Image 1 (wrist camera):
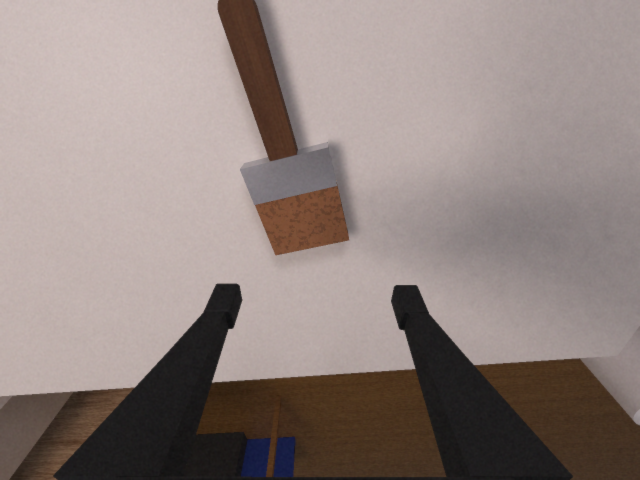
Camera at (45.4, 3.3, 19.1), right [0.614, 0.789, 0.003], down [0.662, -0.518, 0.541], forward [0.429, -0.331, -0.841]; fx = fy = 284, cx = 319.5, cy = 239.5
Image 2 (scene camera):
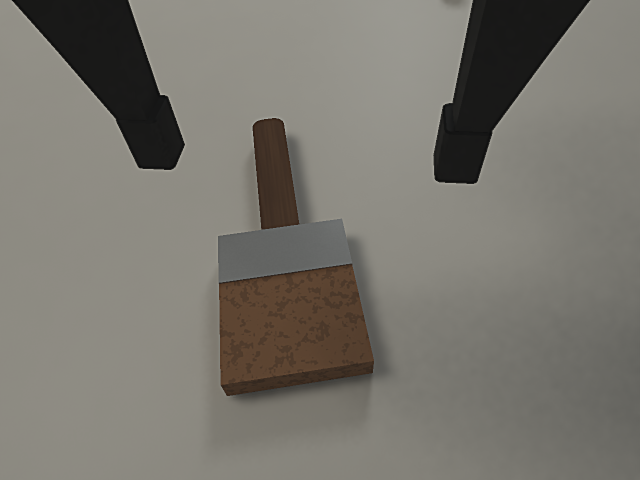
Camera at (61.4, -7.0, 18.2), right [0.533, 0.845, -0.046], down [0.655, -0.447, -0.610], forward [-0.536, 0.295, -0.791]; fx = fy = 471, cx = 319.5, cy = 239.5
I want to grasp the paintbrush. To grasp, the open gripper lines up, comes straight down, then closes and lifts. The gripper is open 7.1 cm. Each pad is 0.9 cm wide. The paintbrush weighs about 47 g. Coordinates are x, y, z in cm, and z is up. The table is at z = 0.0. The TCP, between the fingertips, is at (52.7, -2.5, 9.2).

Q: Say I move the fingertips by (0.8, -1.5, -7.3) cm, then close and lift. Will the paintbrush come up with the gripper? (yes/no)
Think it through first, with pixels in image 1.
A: Open fingertips: (258, 237) and (357, 238)
Their height above the table: 1.9 cm
Way in: clear.
Between the pads: nothing. They close 0.7 cm short of it.
Answer: no
